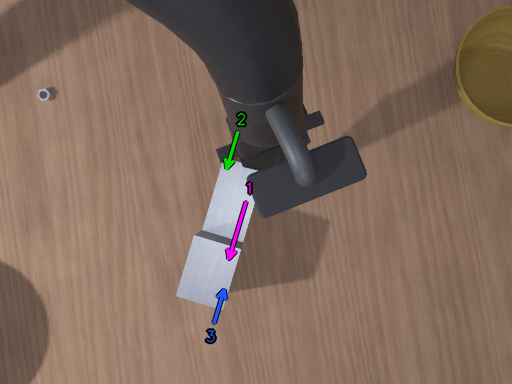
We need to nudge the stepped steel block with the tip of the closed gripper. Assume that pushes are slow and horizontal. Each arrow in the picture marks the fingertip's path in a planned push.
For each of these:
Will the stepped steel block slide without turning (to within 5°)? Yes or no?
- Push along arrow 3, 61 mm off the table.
No
